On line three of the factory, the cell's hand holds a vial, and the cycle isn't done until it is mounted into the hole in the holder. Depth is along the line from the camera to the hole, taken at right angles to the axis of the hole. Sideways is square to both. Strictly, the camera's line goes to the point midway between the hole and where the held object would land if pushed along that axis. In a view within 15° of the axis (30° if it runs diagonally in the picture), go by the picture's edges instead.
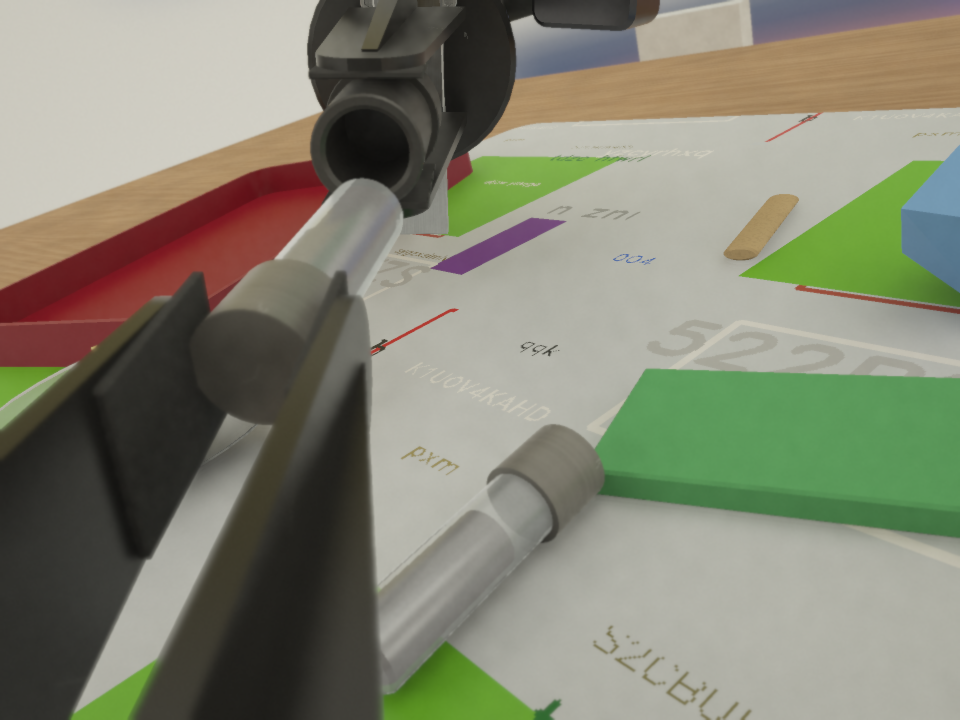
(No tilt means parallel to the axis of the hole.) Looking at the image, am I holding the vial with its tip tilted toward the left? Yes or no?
No

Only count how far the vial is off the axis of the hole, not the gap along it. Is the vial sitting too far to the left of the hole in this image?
No

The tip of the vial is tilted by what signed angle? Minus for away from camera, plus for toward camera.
+5°

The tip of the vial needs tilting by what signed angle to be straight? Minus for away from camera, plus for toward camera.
-5°

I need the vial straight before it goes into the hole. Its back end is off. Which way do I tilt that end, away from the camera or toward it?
Toward the camera.

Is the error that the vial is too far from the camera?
Yes

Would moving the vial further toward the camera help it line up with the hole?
Yes
